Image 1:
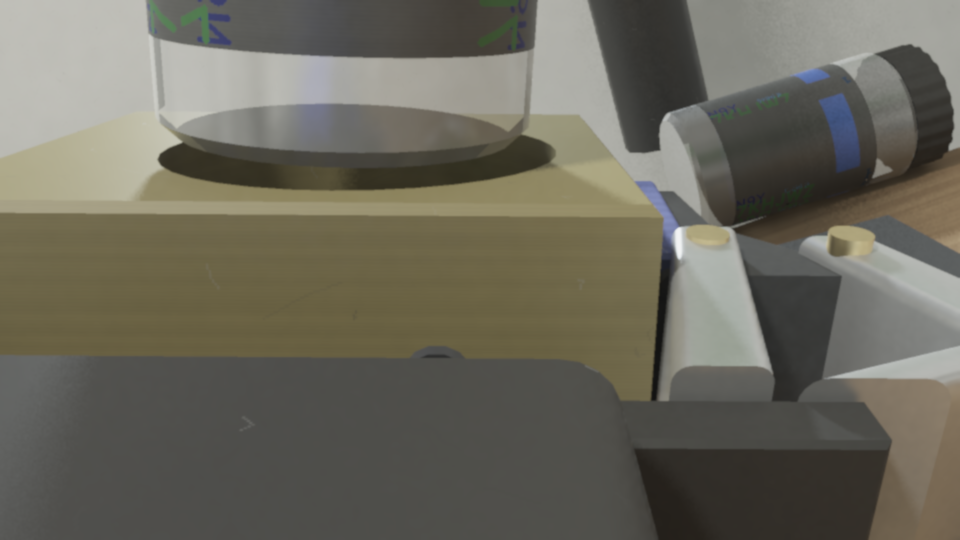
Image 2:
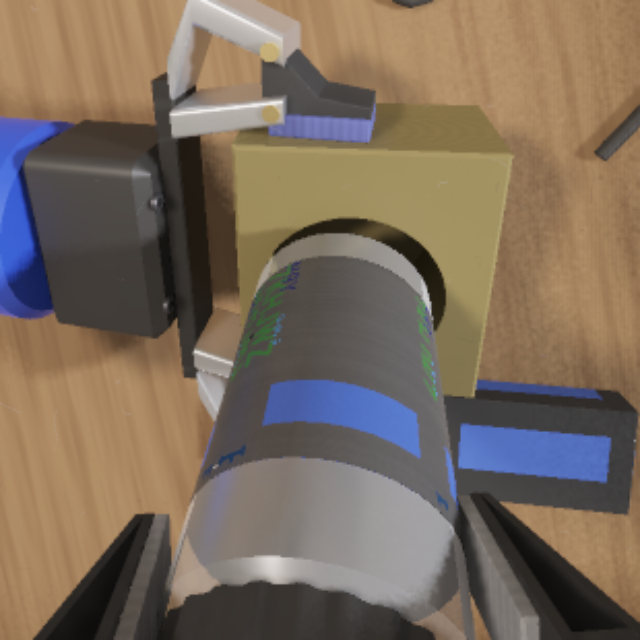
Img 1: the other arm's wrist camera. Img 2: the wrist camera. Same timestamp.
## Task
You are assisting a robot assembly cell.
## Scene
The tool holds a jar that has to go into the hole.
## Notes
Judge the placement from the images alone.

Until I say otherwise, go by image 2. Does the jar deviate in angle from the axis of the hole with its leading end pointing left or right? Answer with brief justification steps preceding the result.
Leading end at (341, 300)
50 mm back along its center line: (325, 494)
If it were straight, that would be at (335, 488)
The difference has a component of 10.5 px left
At about 5.84 px/mm, that's 10.5 / 5.84 = 1.8 mm
Its rear end leans asin(1.8 / 50) = 2° that way, so its leading end points right
Answer: right

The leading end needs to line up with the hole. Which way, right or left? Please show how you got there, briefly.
Leading end at (341, 300), hole at (351, 298)
Gap along the axis ≈ 2.7 mm
Pushed straight in, it lands at (341, 294)
Its miss has a component of 9.4 px left
Scale that way ≈ 3.83 px/mm
Offset = 9.4 / 3.83 = 2.5 mm
Answer: right

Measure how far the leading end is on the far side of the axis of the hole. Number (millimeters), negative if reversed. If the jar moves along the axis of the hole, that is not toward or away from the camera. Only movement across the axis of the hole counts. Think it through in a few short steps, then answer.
Image 2: leading end at (341, 300), hole at (351, 298)
Image 1: leading end at (348, 130), hole at (362, 148)
Let g be the gap along the axis, d the offset away from image 2's camera, and s the offset to the right in image 2
s ≈ -2.4 mm
In image 2 it looks 0.6 mm out along the axis: 0.61 g + 0.79 d + 0.01 s = 0.6
In image 1 it looks 2.3 mm out along the axis: 0.99 g - 0.02 d + 0.17 s = 2.3
Solving: g = 2.7 mm, d = -1.3 mm
Answer: -1.3

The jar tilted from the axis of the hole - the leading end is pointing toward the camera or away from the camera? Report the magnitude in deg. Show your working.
If it were straight, the jar would be seen about 38° from end-on
It's seen about 40° from end-on
Its rear end leans 40 - 38 = 2° away from the camera, so its leading end points toward the camera
Answer: toward, 2°
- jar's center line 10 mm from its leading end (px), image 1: (348, 45)
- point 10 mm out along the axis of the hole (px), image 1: (359, 67)
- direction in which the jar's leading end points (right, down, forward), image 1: [-0.05, 0.94, 0.34]
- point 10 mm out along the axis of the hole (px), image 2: (351, 324)
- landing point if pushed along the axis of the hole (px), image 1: (349, 152)
